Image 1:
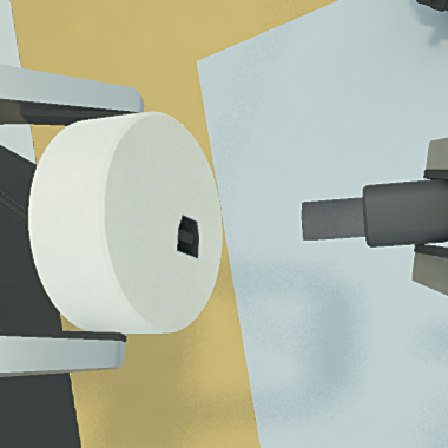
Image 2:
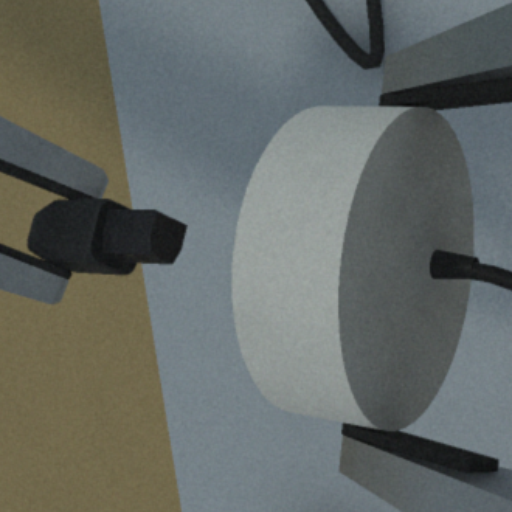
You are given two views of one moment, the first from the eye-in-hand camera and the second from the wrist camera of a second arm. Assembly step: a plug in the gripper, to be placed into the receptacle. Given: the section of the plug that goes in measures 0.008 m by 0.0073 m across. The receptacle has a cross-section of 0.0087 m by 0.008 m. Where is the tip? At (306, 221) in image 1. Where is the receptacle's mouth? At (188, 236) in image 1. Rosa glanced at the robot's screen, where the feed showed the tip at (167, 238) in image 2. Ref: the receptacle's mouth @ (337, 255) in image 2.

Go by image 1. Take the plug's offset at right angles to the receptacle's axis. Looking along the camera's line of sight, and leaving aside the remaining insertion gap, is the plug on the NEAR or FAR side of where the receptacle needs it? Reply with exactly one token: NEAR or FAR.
NEAR
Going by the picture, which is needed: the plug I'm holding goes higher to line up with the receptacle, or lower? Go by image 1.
lower
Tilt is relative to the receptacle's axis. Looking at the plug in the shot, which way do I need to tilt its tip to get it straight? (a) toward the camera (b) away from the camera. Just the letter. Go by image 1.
b
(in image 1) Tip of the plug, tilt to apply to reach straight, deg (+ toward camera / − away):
-9°
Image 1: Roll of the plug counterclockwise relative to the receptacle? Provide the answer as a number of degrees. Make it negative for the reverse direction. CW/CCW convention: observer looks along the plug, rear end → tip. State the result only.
13
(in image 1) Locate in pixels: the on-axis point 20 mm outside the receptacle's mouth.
(275, 230)
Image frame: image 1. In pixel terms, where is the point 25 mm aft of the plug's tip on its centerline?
(437, 211)
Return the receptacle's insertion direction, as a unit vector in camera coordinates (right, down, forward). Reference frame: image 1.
[-0.94, 0.06, 0.35]
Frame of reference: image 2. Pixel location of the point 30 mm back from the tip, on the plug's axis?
(53, 236)
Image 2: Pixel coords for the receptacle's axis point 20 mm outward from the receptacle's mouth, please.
(229, 245)
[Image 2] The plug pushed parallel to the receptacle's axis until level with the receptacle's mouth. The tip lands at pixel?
(321, 252)
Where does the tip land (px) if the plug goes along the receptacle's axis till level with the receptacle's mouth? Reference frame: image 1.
(175, 231)
